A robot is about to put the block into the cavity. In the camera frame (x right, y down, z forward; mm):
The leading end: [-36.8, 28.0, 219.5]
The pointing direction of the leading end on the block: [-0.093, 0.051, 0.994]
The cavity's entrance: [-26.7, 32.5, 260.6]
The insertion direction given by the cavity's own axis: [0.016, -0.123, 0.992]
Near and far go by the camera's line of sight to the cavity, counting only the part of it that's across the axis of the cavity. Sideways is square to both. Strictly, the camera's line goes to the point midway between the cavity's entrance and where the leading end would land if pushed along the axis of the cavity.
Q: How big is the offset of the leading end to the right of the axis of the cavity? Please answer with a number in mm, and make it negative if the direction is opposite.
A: -13.0
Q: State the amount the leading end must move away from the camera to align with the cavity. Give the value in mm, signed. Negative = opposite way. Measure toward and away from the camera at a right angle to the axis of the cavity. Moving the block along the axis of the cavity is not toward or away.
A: 3.4
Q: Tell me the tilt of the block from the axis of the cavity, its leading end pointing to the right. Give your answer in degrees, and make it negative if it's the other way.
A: 0
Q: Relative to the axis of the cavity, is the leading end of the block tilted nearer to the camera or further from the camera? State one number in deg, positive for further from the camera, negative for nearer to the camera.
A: 12
